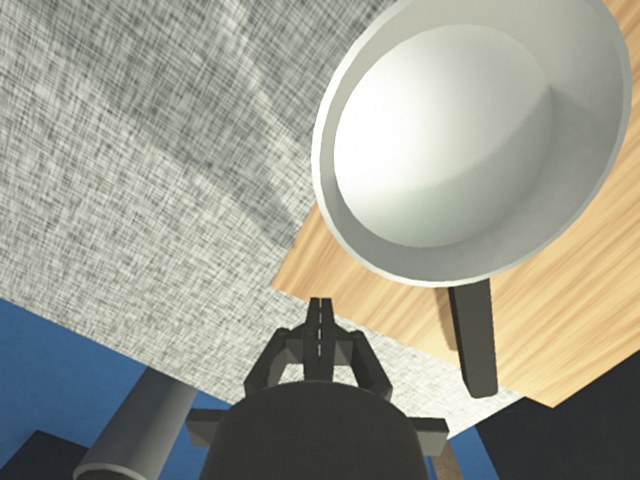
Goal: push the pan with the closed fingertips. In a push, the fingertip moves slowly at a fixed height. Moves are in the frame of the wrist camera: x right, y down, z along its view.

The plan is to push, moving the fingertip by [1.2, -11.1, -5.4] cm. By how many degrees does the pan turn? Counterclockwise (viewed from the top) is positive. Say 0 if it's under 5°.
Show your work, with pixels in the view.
The push goes from [320, 309] to [344, 108].
In the view, it goes mostly up.
The center of mass is at [446, 173]. Projected to the push's height, it's at [457, 179].
The push's line passes left of the center of mass.
Pushing up, left of the center of mass, turns it clockwise.
Answer: -34

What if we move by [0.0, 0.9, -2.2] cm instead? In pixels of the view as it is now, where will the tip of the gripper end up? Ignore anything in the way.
[320, 333]

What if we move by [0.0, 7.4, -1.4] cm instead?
[320, 431]

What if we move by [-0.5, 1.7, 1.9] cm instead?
[313, 325]

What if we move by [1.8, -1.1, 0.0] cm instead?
[346, 293]

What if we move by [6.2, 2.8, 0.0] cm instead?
[411, 350]
